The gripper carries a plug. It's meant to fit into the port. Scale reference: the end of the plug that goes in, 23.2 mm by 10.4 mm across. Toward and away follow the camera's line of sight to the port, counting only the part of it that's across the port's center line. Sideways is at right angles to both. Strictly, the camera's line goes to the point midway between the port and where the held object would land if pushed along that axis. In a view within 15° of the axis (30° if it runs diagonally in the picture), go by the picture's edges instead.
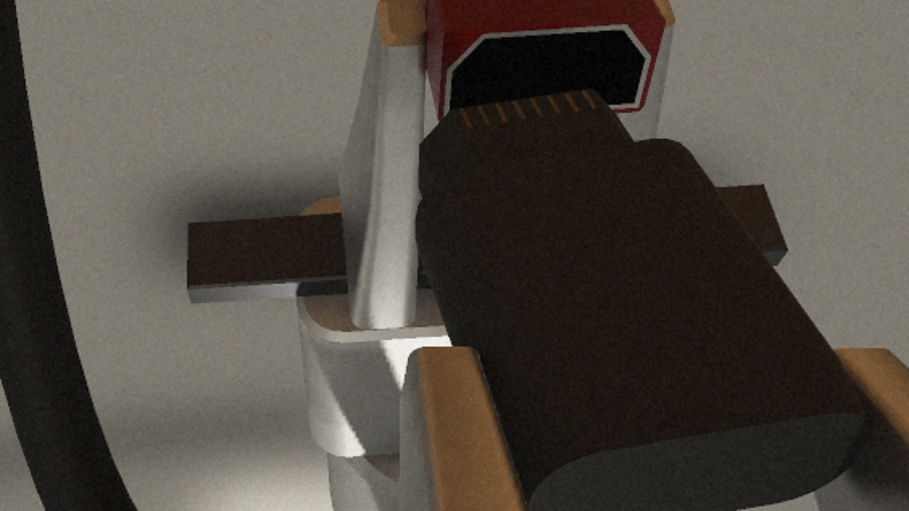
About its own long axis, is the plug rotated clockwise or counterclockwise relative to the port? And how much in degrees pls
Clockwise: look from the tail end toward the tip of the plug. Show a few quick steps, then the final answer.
Across its tip, its midline runs from [418, 150] to [613, 120]
Matched to the port, that would run from [418, 148] to [613, 122]
So it's rolled about 1° counterclockwise
So: 1° counterclockwise
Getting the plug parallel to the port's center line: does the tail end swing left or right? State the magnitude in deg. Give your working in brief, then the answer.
Tip at [516, 135]
30 mm back along its center line: [614, 323]
If it were straight, that would be at [577, 328]
The difference has a component of 36.5 px right
At about 11.09 px/mm, that's 36.5 / 11.09 = 3.3 mm
Its tail end leans asin(3.3 / 30) = 6° that way, so its tip points left
So: 6° left
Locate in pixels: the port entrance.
[547, 72]
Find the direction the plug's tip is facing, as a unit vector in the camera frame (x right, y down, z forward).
[-0.14, -0.72, 0.68]
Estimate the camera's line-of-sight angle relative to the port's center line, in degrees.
37
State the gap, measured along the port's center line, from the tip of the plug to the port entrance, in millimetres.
11.6
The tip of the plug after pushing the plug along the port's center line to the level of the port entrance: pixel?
[498, 79]
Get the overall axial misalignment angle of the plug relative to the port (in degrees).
7
